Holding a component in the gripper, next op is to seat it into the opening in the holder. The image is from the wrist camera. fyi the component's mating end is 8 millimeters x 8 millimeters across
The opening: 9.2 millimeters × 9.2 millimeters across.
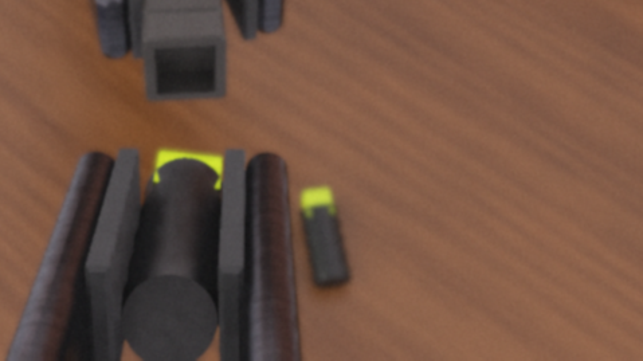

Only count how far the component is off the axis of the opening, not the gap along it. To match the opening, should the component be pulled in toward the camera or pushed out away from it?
Pushed out

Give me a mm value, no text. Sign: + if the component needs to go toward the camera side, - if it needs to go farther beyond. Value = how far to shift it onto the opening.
-2.2

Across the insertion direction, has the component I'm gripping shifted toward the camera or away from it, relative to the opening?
It has shifted toward the camera.

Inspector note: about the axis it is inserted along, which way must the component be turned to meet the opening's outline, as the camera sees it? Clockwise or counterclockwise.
counterclockwise

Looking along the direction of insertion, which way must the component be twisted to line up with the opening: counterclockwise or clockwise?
counterclockwise

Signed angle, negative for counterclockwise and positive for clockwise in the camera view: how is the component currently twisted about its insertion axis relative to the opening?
7°

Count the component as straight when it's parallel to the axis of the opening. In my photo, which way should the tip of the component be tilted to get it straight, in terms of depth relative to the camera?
Toward the camera

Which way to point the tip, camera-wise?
Toward the camera.

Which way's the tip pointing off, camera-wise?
Away from the camera.

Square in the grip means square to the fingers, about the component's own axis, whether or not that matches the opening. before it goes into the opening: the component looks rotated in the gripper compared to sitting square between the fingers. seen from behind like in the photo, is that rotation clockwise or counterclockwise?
clockwise

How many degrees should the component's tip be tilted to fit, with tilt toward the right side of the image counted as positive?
-5°

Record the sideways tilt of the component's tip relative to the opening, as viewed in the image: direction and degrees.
Right, 5°
